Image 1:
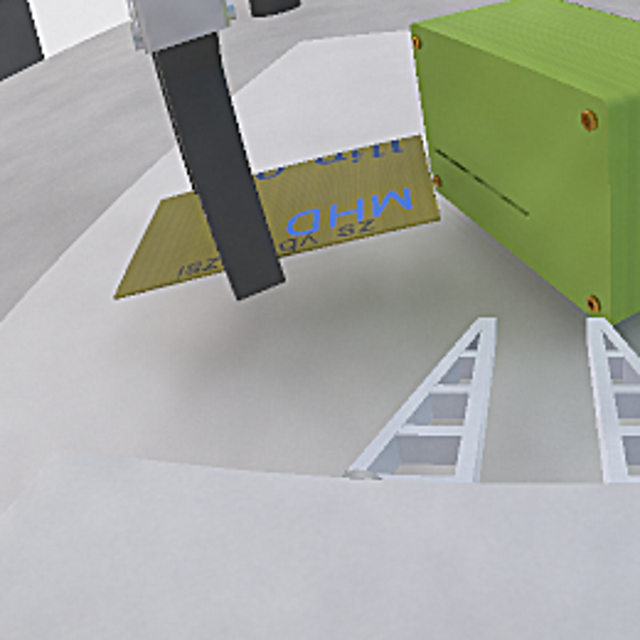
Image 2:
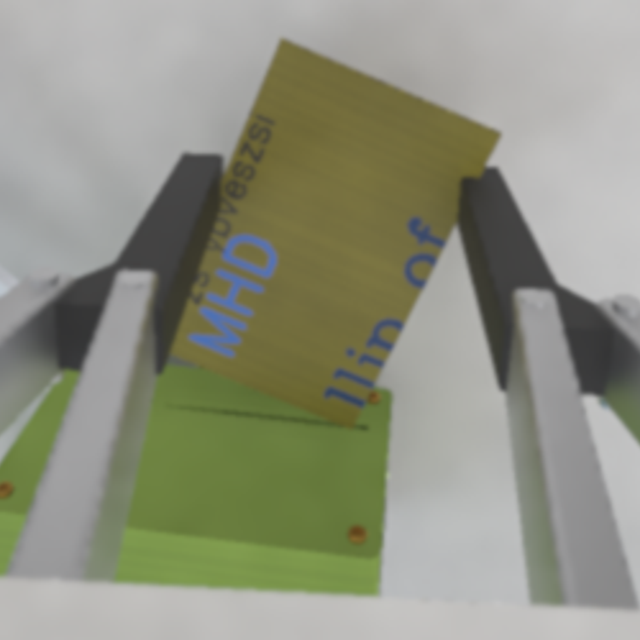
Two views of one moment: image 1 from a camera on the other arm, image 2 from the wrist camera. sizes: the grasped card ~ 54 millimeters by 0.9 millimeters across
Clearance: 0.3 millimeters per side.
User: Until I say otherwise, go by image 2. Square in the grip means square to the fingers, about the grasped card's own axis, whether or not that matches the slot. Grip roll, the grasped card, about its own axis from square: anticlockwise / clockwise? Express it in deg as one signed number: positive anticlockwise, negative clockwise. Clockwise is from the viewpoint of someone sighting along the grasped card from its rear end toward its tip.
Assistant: -3.5

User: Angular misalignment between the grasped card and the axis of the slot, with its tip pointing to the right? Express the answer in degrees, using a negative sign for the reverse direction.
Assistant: -20.6

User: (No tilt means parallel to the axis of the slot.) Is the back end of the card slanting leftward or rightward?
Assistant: It slants rightward.

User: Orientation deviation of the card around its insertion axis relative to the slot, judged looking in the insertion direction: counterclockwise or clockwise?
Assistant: counterclockwise

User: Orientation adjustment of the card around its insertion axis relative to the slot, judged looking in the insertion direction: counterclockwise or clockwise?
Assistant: clockwise

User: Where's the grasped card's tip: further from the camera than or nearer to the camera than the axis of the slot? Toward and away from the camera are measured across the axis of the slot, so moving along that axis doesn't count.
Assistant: nearer

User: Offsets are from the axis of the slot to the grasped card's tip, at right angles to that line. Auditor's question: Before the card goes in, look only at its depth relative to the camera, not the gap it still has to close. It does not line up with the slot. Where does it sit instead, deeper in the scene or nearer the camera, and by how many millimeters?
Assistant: Nearer the camera, 7.6 mm
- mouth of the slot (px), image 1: [476, 178]
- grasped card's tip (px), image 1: [429, 171]
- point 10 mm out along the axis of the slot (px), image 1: [445, 189]
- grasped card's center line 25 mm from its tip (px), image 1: [339, 192]
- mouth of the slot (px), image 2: [265, 416]
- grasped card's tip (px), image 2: [252, 387]
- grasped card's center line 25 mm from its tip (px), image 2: [289, 306]
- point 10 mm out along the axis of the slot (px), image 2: [265, 384]
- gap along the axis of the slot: 14.7 mm
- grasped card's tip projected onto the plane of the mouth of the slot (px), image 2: [251, 437]
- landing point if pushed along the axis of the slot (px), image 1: [476, 155]

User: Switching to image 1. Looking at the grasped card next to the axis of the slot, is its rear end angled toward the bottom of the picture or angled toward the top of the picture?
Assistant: up
